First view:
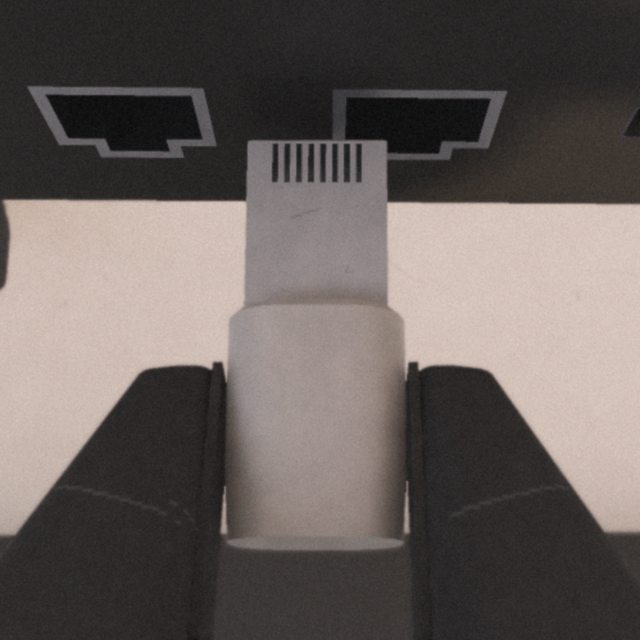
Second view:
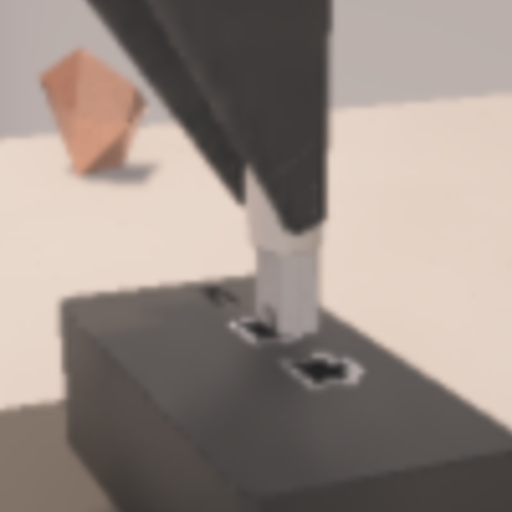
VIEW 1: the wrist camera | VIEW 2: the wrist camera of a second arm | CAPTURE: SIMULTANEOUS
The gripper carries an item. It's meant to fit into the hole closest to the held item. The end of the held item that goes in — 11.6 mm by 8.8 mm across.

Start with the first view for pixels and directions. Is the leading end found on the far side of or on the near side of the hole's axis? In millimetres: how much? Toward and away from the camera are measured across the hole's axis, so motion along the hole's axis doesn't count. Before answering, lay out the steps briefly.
The first view: leading end at (318, 158), hole at (415, 120)
The second view: leading end at (286, 325), hole at (265, 330)
Let g be the gap along the axis, d the offset away from the first view's camera, and s the offset to the right in the first view
s ≈ -8.5 mm
In the first view it looks 2.8 mm out along the axis: 0.86 g + 0.51 d + 0.03 s = 2.8
In the second view it looks 3.8 mm across the axis (right is positive): 0.91 d - 0.41 s = 3.8
Solving: g = 3.3 mm, d = 0.3 mm
So: far side, 0.3 mm
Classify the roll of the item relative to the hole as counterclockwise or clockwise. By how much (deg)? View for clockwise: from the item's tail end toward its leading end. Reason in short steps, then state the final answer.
Across its leading end, its midline runs from (251, 158) to (384, 158)
Matched to the hole, that would run from (251, 157) to (384, 158)
So it's rolled about 1° counterclockwise
So: counterclockwise, 1°
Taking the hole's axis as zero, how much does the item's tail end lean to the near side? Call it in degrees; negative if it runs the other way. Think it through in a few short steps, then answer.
Leading end at (318, 158)
30 mm back along its center line: (316, 499)
If it were straight, that would be at (316, 499)
The difference has a component of 0.0 px to the far side
At about 1.89 px/mm, that's 0.0 / 1.89 = 0.0 mm
Its tail end leans asin(0.0 / 30) = 0° that way
So: 0
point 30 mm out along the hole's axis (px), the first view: (421, 458)
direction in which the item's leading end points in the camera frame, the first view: [0.00, -0.98, 0.22]
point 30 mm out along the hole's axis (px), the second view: (262, 170)
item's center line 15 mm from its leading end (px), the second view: (285, 244)
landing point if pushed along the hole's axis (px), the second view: (286, 342)
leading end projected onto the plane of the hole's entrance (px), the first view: (318, 124)
